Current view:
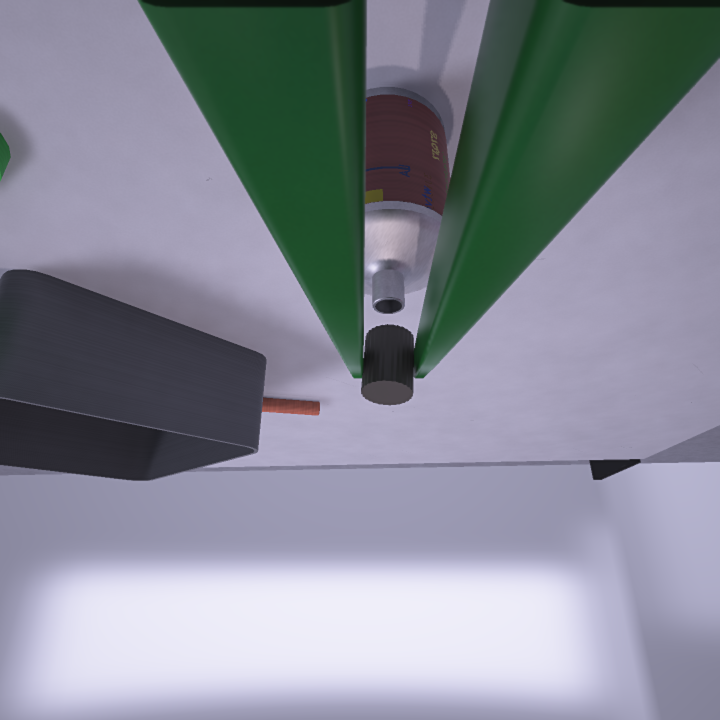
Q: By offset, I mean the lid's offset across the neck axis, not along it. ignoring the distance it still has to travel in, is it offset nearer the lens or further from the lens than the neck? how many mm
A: further from the lens, 7.7 mm
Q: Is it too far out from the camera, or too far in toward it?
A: Too far out from the camera, 7.7 mm.
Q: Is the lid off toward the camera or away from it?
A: away
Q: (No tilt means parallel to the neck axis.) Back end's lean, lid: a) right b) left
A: b
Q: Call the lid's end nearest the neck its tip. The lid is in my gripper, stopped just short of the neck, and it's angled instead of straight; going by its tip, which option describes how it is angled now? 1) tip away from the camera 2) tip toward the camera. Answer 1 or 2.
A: 1
